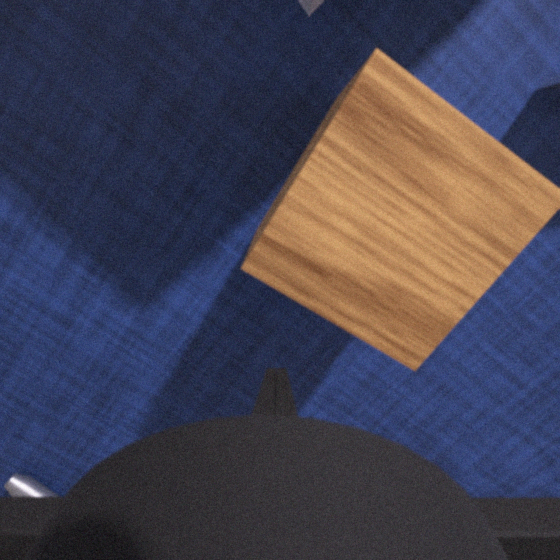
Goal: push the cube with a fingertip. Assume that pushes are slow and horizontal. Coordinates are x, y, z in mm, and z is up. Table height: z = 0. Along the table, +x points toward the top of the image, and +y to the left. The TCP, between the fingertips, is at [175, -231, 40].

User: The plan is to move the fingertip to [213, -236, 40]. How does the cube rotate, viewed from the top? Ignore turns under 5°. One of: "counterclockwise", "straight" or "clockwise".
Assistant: clockwise
